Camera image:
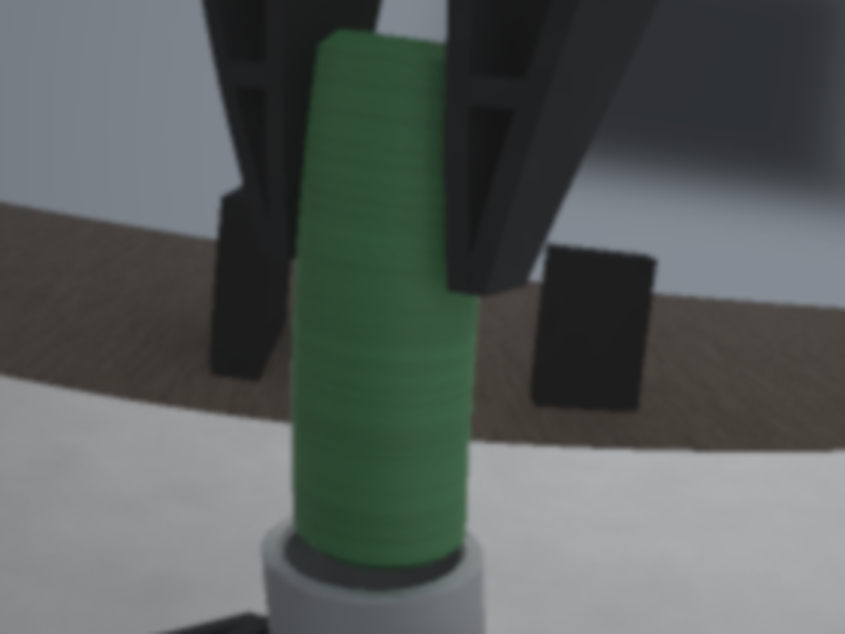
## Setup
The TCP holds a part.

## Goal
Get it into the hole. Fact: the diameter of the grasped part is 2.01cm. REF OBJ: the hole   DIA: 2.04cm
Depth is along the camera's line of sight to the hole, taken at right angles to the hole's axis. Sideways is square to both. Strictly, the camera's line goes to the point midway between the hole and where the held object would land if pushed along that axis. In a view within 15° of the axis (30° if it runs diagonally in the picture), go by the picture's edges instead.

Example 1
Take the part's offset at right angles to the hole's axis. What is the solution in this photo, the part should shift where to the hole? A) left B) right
A
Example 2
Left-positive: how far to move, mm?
1.0 mm
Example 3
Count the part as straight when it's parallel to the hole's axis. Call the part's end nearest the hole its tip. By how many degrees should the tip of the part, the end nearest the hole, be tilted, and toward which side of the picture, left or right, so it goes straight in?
2° to the right
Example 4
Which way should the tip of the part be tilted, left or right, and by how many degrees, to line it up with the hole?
Right, 2 degrees
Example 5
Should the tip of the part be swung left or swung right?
It should be swung right.
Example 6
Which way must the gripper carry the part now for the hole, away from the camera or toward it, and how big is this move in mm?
Toward the camera, 1.5 mm.
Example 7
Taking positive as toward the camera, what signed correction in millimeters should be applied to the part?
+1.5 mm
